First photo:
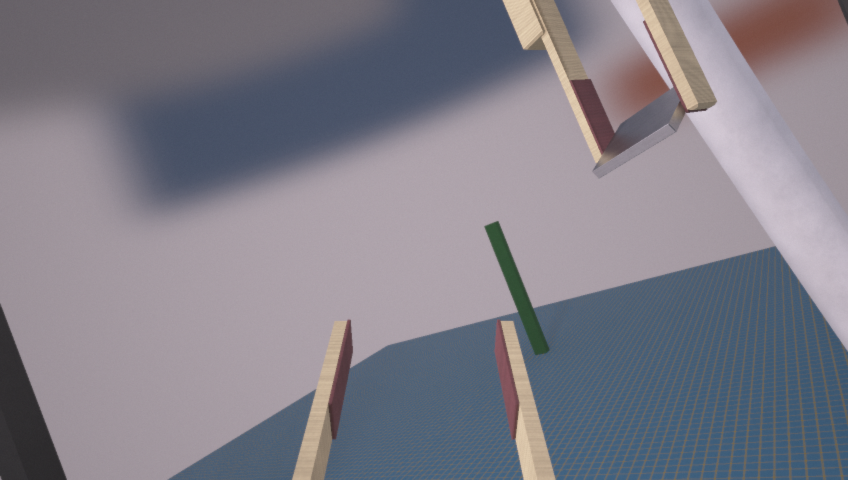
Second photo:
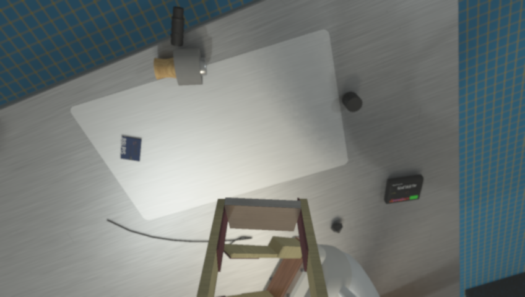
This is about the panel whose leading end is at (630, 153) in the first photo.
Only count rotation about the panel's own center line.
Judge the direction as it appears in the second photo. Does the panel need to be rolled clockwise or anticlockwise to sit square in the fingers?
anticlockwise
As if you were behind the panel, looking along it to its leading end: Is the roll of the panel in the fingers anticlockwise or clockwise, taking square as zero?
clockwise
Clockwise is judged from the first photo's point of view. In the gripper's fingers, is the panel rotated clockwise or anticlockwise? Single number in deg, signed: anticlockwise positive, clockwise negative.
2
